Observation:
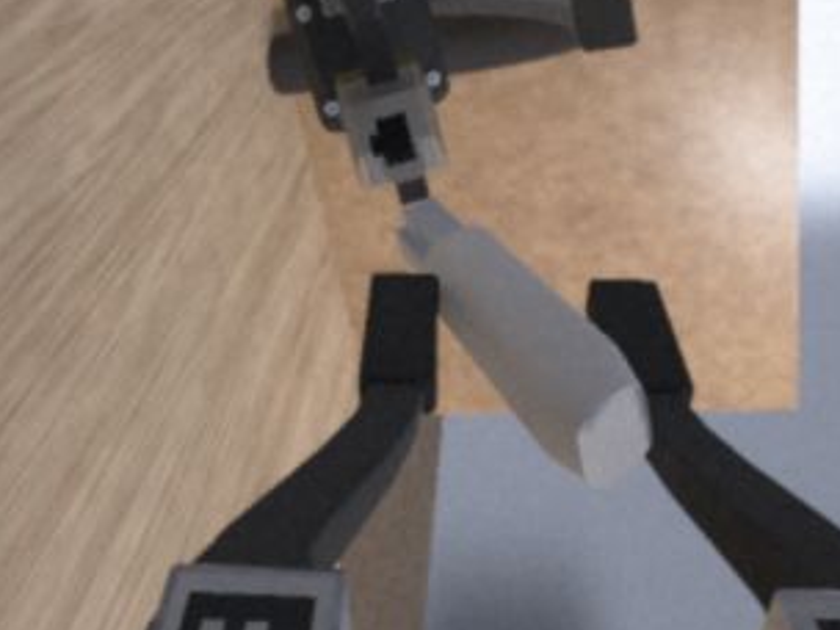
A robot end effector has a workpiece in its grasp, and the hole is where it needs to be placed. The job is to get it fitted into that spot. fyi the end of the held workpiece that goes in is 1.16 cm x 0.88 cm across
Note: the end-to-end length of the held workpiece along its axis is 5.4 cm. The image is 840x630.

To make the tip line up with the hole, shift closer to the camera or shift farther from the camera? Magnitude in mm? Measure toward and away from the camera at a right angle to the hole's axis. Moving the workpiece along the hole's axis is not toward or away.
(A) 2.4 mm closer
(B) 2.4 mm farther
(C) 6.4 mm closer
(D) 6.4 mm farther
C
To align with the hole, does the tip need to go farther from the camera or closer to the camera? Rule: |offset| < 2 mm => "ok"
Closer
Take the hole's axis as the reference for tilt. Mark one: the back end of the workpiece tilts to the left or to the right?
right
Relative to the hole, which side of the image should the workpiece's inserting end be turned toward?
Right
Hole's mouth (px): (395, 139)
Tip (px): (423, 228)
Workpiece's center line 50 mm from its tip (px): (592, 412)
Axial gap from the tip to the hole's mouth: 27.2 mm
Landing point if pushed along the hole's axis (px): (403, 164)
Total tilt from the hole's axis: 16 degrees
